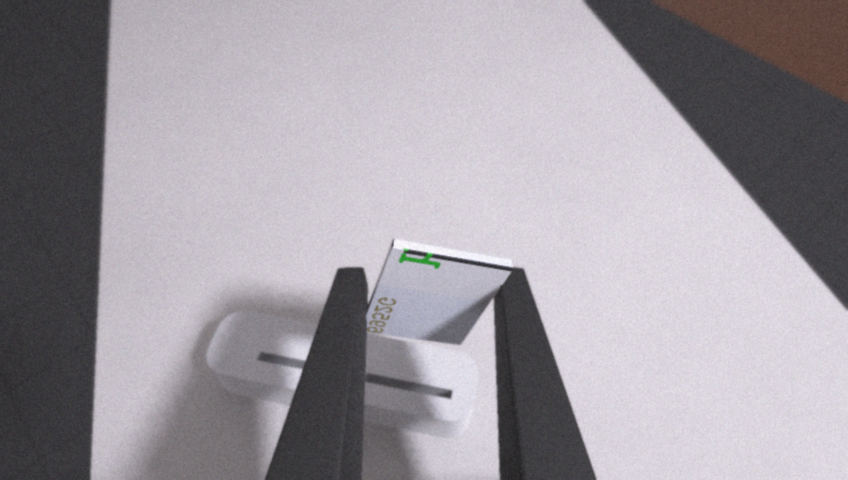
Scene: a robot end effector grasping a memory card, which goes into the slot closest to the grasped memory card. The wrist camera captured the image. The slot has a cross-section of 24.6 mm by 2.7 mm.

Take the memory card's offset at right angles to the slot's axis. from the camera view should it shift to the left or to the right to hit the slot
to the left
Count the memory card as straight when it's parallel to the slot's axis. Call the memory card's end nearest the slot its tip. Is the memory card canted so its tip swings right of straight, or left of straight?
Left
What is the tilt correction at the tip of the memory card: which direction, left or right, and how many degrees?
Right, 15°
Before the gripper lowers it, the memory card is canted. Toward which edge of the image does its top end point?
Right
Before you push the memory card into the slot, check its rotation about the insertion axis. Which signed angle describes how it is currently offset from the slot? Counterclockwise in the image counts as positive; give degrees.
+11°
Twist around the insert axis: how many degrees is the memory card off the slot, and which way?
11°, counterclockwise
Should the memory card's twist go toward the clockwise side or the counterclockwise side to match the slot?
clockwise
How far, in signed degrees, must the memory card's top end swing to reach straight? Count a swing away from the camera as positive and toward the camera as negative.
-3°
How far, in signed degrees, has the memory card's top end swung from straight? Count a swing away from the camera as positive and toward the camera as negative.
+3°
